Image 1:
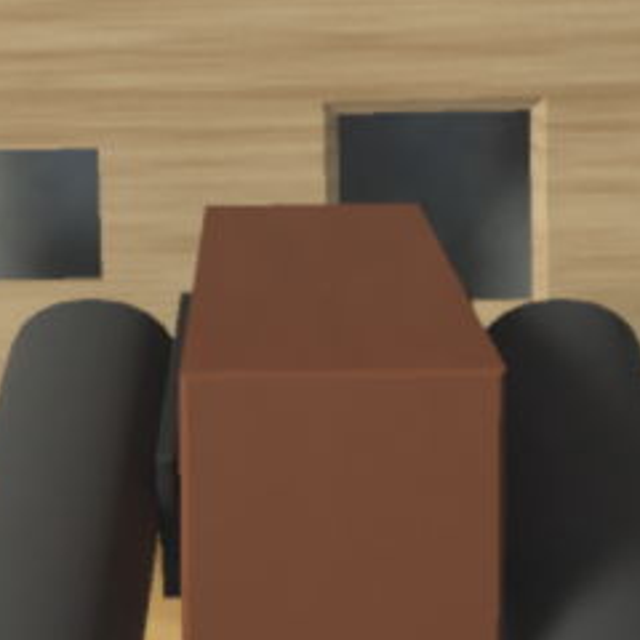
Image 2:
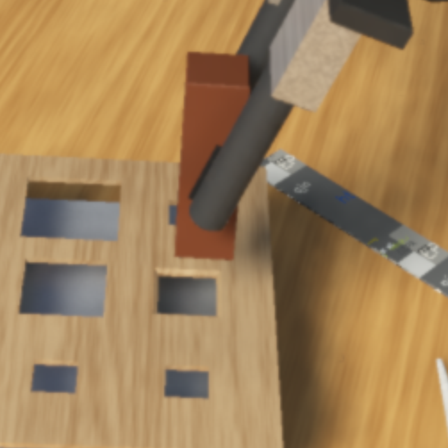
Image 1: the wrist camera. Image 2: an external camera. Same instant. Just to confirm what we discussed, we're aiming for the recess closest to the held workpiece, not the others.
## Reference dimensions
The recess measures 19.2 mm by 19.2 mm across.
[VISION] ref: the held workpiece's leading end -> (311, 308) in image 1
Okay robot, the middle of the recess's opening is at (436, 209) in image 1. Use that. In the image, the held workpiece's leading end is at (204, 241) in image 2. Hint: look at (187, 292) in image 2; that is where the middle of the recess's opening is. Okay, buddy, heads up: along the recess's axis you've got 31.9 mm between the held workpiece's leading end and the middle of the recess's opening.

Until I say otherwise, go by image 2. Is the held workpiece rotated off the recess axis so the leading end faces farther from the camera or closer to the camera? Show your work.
If it were straight, the held workpiece would be seen about 49° from end-on
It's seen about 52° from end-on
Its tail end leans 52 - 49 = 3° farther from the camera, so its leading end points closer to the camera
Answer: Closer
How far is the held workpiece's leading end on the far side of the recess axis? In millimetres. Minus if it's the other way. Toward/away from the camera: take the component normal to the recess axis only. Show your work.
Leading end at (204, 241), recess at (187, 292)
Gap along the axis ≈ 31.9 mm
Pushed straight in, it lands at (197, 317)
Its miss has a component of 24.7 px closer to the camera
Scale that way ≈ 2.14 px/mm
Offset = 24.7 / 2.14 = 11.5 mm
Answer: -11.5
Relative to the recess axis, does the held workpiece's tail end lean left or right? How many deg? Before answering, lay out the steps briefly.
Leading end at (204, 241)
50 mm back along its center line: (215, 102)
If it were straight, that would be at (215, 107)
The difference has a component of 0.6 px left
At about 3.53 px/mm, that's 0.6 / 3.53 = 0.2 mm
Its tail end leans asin(0.2 / 50) = 0° that way
Answer: 0°
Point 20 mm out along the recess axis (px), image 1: (445, 243)
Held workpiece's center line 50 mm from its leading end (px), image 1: (335, 473)
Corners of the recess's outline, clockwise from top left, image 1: (337, 114), (532, 110), (534, 303), (341, 306)
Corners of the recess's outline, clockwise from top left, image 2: (158, 270), (216, 273), (217, 313), (157, 311)
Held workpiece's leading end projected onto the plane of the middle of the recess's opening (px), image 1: (318, 243)
